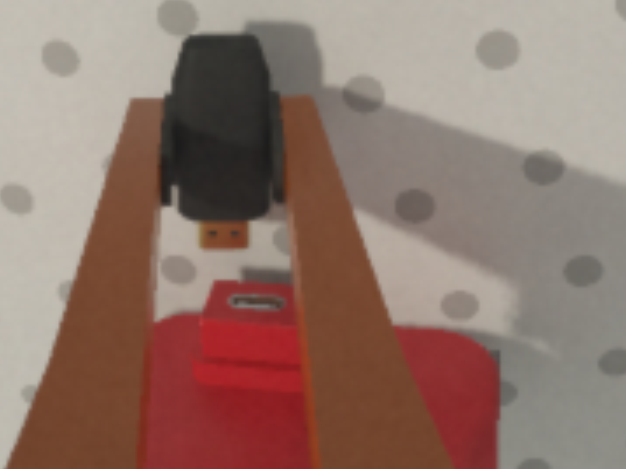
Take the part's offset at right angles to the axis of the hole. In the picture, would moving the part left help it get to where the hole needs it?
No

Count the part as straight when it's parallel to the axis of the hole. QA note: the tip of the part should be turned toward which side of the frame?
Right

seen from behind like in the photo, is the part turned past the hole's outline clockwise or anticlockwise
anticlockwise

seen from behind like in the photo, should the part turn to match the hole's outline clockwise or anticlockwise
clockwise
